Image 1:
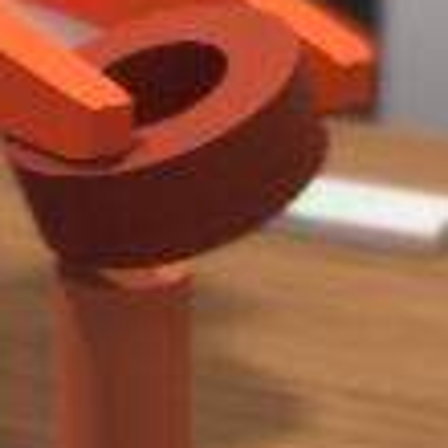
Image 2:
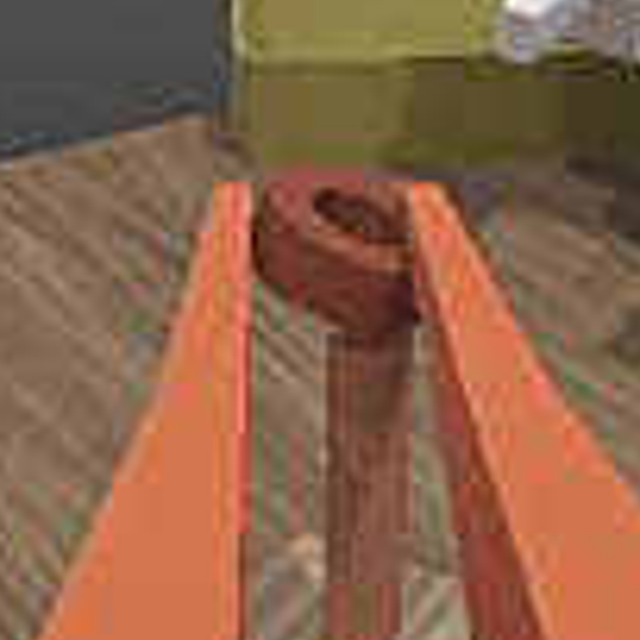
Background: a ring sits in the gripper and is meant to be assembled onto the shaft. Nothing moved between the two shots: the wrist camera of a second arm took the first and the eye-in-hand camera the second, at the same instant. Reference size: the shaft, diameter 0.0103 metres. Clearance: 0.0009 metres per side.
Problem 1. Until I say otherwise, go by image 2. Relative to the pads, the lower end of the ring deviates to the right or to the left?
Left
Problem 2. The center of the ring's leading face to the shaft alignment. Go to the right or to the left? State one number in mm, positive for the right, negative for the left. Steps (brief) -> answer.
Lower end at (333, 277), shaft at (371, 328)
Gap along the axis ≈ 6.1 mm
Pushed straight on, it lands at (332, 323)
Its miss has a component of 39.0 px to the left
Scale that way ≈ 8.62 px/mm
Offset = 39.0 / 8.62 = 4.5 mm
=> 4.5
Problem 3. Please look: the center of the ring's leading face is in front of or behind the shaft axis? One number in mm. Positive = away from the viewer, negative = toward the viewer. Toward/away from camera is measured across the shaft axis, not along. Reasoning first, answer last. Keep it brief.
Image 2: lower end at (333, 277), shaft at (371, 328)
Image 1: lower end at (183, 179), shaft at (123, 263)
Let g be the gap along the axis, d the offset away from image 2's camera, and s the offset to the right in image 2
s ≈ -4.5 mm
In image 2 it looks 5.7 mm out along the axis: 0.86 g + 0.51 d + 0.01 s = 5.7
In image 1 it looks 6.2 mm out along the axis: 0.93 g - 0.31 d - 0.17 s = 6.2
Solving: g = 6.1 mm, d = 0.9 mm
=> 0.9
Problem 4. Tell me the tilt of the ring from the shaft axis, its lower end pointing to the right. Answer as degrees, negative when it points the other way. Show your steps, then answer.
Lower end at (333, 277)
10 mm back along its center line: (367, 205)
If it were straight, that would be at (334, 200)
The difference has a component of 32.9 px to the right
At about 8.9 px/mm, that's 32.9 / 8.9 = 3.7 mm
Its rear end leans asin(3.7 / 10) = 22° that way, so its lower end points to the left
=> -22
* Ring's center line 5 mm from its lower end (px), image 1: (162, 123)
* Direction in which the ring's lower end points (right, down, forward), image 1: [0.27, 0.82, 0.50]
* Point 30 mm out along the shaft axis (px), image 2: (377, 90)
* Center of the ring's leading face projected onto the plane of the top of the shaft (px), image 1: (183, 257)
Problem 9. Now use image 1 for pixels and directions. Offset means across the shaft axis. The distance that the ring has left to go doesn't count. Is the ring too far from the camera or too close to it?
Too far from the camera, by 1.3 mm.
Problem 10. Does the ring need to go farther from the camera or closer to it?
Closer to the camera, by 1.3 mm.
